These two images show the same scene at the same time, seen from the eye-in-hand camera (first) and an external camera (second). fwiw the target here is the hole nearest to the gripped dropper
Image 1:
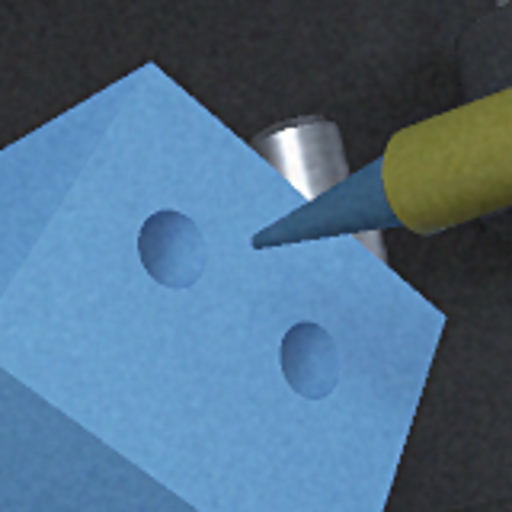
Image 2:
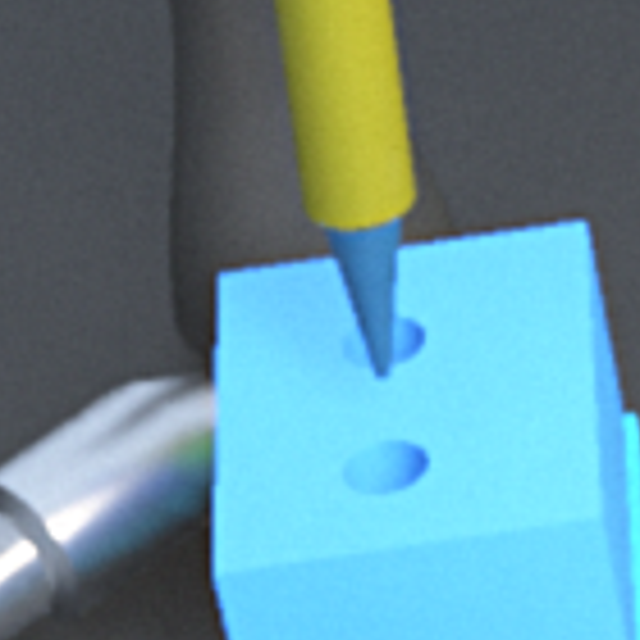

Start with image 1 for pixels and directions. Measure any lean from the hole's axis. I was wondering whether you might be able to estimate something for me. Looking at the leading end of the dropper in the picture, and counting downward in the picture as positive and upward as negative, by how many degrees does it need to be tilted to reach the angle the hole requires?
+7.2°
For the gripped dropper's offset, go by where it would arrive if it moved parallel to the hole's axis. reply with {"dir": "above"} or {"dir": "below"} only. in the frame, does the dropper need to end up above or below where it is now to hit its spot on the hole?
{"dir": "above"}
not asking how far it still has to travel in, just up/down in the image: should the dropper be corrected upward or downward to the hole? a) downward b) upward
b
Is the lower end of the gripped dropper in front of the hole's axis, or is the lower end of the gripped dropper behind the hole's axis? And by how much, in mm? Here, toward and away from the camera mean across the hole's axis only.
behind, 0.5 mm
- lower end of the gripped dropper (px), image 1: (256, 241)
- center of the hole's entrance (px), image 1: (173, 248)
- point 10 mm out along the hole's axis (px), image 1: (249, 205)
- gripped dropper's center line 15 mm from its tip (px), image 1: (383, 193)
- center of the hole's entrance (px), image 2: (386, 467)
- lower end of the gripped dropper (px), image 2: (383, 375)
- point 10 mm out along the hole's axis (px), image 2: (367, 384)
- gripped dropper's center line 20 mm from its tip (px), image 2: (357, 191)
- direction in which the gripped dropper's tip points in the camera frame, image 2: [0.02, 0.88, 0.48]
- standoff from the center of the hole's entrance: 8.4 mm
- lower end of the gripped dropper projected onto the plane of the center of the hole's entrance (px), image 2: (398, 444)
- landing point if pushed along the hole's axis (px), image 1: (191, 277)
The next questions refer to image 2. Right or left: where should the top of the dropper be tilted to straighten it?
left
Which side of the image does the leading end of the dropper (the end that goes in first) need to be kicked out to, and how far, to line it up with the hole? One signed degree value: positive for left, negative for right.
-3.8°
